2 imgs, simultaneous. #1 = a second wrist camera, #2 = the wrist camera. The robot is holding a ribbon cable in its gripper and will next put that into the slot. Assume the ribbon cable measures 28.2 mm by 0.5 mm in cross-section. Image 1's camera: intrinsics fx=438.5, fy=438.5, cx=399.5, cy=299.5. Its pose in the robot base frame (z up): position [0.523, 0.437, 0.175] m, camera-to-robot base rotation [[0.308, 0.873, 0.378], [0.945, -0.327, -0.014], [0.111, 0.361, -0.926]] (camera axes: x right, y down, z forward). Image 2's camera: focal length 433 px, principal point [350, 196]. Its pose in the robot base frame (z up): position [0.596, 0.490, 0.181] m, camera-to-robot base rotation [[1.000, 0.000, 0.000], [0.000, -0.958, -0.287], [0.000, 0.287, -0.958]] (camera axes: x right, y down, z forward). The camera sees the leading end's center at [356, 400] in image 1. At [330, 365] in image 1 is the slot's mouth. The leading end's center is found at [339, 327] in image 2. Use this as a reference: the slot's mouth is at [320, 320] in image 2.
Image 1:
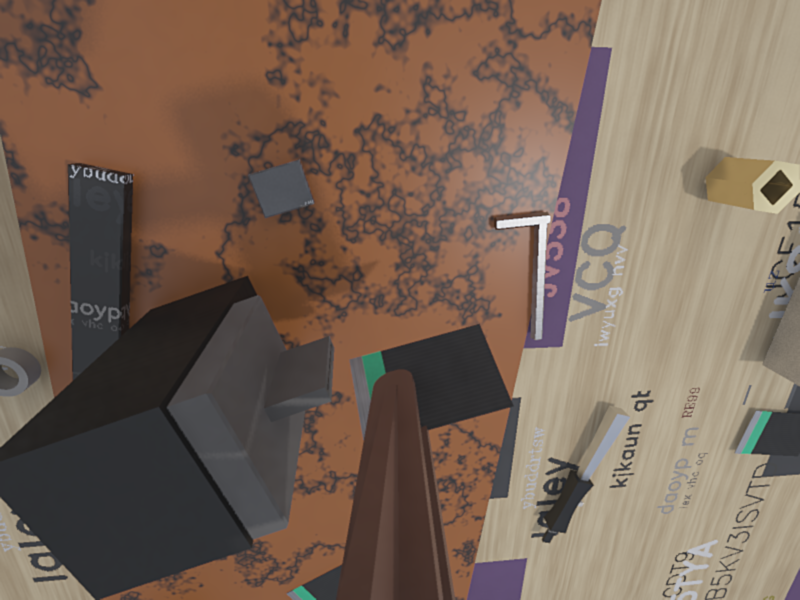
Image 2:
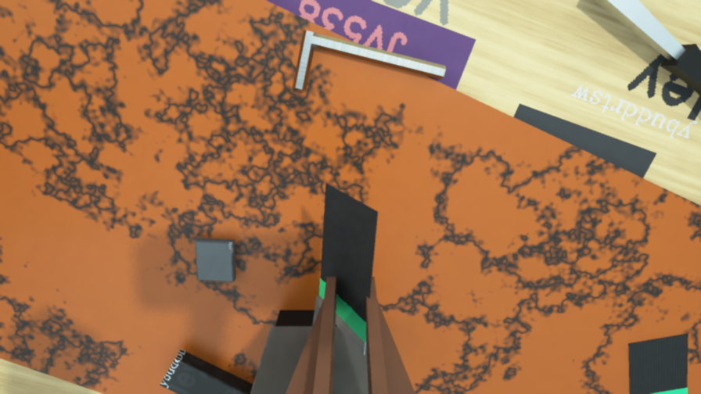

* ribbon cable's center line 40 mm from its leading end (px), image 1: [489, 364]
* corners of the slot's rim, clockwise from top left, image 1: [331, 343], [332, 345], [329, 391], [327, 388]
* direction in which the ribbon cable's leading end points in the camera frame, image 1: [-0.96, 0.27, -0.01]
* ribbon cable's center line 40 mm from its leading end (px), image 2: [348, 202]
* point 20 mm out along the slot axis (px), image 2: [319, 266]
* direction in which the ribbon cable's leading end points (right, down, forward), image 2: [-0.07, 0.96, 0.29]
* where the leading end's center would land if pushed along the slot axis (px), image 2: [340, 344]
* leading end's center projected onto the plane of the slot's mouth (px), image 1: [337, 407]
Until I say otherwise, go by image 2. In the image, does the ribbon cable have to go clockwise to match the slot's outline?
Yes.
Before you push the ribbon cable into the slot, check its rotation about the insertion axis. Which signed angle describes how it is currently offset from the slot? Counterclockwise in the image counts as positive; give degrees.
+30.2°
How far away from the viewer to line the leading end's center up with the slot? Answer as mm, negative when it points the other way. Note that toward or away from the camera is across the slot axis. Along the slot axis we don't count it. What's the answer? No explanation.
14
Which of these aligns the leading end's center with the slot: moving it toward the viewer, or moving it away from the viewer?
away
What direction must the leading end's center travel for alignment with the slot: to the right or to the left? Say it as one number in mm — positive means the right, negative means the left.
-6
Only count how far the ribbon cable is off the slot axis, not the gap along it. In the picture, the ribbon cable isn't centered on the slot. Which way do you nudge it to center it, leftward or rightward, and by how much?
Leftward, 6 mm
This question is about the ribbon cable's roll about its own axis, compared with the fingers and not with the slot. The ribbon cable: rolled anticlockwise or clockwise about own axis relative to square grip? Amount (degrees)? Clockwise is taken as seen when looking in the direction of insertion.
anticlockwise, 30.2 degrees
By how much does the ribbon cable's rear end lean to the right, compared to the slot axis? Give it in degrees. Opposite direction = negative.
4.0
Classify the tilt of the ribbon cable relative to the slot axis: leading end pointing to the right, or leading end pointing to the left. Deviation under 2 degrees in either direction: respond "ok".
left
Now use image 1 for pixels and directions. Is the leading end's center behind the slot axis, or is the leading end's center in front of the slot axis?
in front
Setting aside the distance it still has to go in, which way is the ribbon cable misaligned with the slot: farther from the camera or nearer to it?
Nearer
